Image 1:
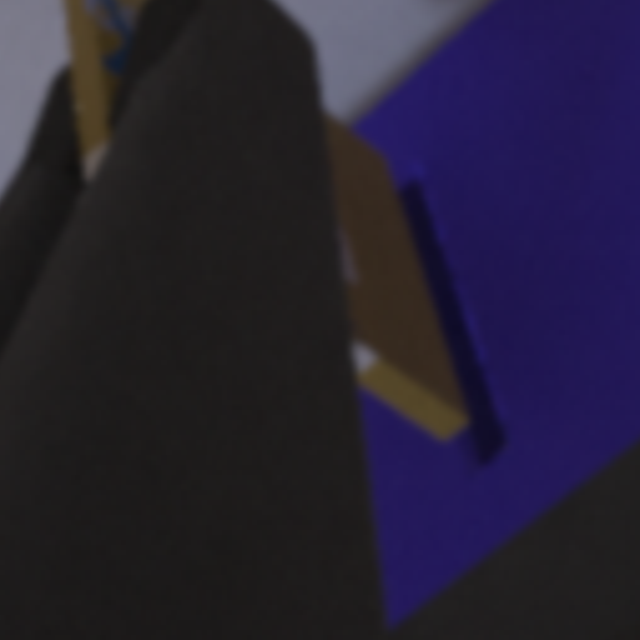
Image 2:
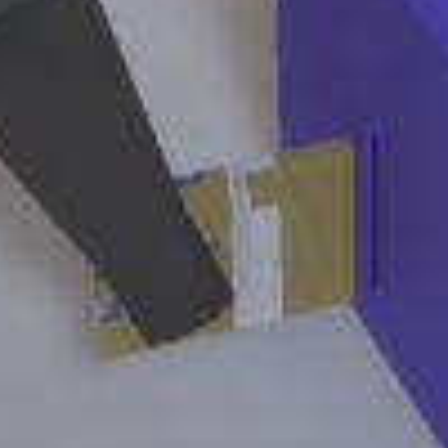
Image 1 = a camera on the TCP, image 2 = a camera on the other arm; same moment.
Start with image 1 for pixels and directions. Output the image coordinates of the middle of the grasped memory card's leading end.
(414, 289)
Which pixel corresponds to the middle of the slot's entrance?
(441, 306)
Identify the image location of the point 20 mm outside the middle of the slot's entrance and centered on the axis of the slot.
(229, 177)
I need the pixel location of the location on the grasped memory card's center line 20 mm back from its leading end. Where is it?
(215, 143)
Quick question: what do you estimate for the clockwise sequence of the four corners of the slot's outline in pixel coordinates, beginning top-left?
(388, 191), (412, 170), (502, 440), (474, 464)
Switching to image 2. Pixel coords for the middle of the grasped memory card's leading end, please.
(351, 220)
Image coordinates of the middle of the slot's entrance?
(371, 214)
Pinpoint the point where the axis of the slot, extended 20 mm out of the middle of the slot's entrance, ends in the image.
(214, 259)
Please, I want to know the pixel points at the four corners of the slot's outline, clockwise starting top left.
(367, 127), (376, 140), (376, 295), (367, 283)
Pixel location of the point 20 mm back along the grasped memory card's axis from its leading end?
(189, 259)
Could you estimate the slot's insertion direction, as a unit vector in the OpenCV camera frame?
[0.95, -0.28, 0.16]
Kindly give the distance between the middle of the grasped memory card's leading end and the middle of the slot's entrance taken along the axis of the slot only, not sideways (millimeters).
2.7
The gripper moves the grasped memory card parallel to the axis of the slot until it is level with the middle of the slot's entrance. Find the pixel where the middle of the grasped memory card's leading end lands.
(371, 214)
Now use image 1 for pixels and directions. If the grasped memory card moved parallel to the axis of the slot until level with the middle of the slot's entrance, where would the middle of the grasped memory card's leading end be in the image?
(440, 305)
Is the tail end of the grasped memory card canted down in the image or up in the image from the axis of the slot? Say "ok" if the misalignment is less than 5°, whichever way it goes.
ok
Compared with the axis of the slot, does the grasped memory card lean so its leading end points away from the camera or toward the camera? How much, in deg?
2° away
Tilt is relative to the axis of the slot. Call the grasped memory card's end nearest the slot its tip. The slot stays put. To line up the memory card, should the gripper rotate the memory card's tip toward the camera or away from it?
Rotate the tip 2° toward the camera.
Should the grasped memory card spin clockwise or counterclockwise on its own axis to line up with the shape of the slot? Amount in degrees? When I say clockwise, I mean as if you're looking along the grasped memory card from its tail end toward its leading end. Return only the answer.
0°
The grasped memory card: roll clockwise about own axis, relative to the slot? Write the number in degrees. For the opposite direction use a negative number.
0
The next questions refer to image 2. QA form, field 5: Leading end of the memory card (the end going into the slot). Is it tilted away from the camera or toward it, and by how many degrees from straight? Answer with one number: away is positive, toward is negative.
-3°
